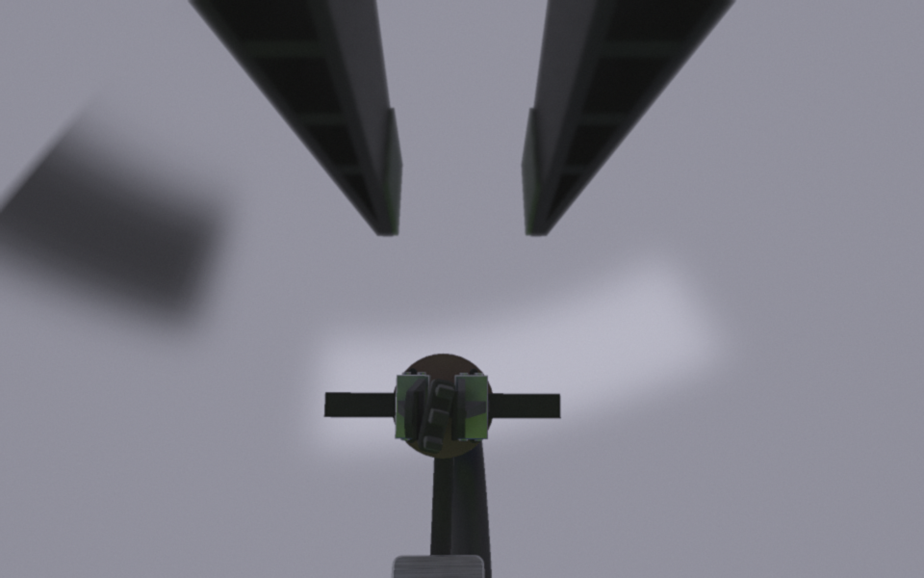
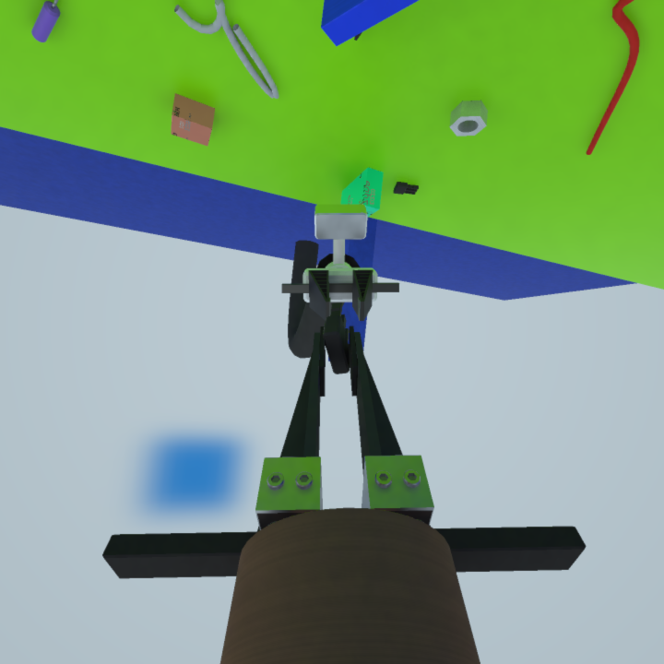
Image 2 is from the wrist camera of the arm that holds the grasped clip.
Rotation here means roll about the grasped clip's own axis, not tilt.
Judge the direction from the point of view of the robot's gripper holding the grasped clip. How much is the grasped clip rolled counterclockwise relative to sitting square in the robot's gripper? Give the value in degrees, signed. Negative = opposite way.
13
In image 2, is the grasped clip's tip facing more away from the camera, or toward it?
away
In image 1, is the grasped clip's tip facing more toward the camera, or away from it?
toward
